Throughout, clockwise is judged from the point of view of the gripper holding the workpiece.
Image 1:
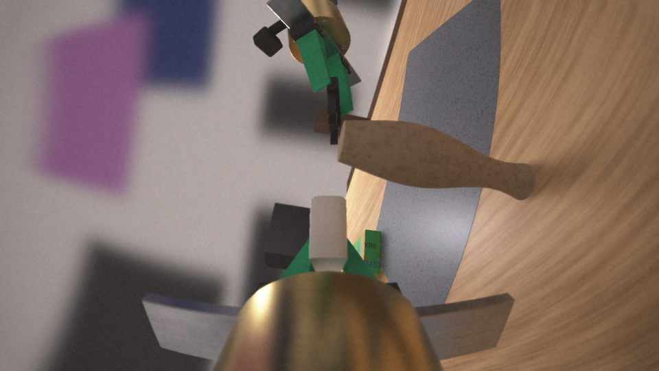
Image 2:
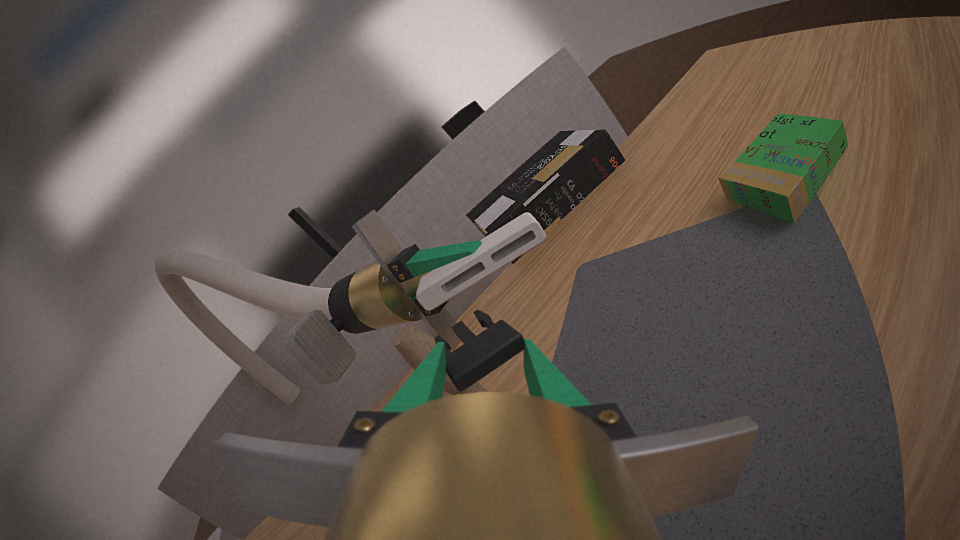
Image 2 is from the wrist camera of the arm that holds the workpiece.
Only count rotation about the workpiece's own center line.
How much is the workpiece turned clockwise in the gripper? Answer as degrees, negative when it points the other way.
-27
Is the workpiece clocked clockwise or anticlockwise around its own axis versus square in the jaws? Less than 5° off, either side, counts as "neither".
anticlockwise
